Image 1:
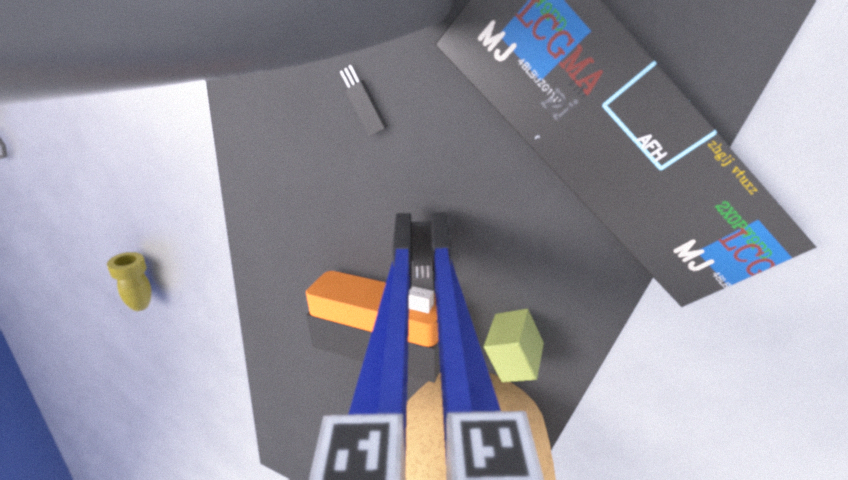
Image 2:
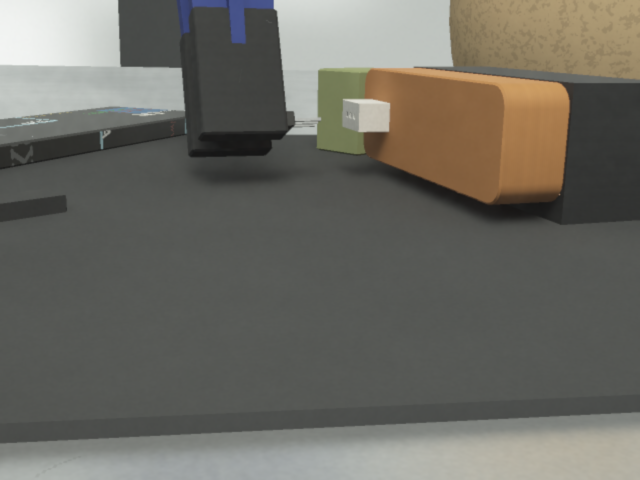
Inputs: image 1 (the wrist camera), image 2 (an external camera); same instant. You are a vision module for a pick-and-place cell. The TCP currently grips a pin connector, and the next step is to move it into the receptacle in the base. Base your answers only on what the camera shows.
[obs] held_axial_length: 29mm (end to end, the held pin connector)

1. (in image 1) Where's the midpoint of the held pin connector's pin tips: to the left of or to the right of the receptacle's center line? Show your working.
Tip at [422, 277], receptacle at [419, 292]
Gap along the axis ≈ 8.4 mm
Pushed straight in, it lands at [422, 291]
Its miss has a component of 3.8 px to the right
Scale that way ≈ 2.07 px/mm
Offset = 3.8 / 2.07 = 1.8 mm
=> Right
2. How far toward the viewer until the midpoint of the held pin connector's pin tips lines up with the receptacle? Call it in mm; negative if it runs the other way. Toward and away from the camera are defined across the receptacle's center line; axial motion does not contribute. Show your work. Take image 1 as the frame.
Image 1: tip at [422, 277], receptacle at [419, 292]
Image 2: tip at [317, 122], receptacle at [350, 115]
Let g be the gap along the axis, d the offset away from image 1's camera, and s the offset to the right in image 1
s ≈ 1.8 mm
In image 1 it looks 7.3 mm out along the axis: 0.79 g + 0.61 d = 7.3
In image 2 it looks 1.6 mm across the axis (down is positive): 0.96 d + 0.28 s = 1.6
Solving: g = 8.4 mm, d = 1.1 mm
=> 1.1
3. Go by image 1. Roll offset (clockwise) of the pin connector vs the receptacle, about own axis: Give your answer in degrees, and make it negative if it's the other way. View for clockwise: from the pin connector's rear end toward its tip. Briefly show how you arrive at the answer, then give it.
Across its tip, its midline runs from [416, 277] to [428, 276]
Matched to the receptacle, that would run from [416, 275] to [428, 278]
So it's rolled about 22° anticlockwise
=> -22
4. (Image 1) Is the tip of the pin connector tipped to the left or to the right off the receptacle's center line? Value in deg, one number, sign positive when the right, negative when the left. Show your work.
Tip at [422, 277]
20 mm back along its center line: [421, 240]
If it were straight, that would be at [421, 240]
The difference has a component of 0.3 px to the left
At about 2.22 px/mm, that's 0.3 / 2.22 = 0.1 mm
Its rear end leans asin(0.1 / 20) = 0° that way
=> 0
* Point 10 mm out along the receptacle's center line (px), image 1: [418, 275]
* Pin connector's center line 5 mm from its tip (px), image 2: [298, 122]
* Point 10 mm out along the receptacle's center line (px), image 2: [312, 115]
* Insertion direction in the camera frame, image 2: [0.95, -0.06, 0.30]
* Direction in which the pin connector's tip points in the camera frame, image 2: [0.95, -0.07, 0.31]
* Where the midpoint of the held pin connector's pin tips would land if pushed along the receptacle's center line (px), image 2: [348, 121]
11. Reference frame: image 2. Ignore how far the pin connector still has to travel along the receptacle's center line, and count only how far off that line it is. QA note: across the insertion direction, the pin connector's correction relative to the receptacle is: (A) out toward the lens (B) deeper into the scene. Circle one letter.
A
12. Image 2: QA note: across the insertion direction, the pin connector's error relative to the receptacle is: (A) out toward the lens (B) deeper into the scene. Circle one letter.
B
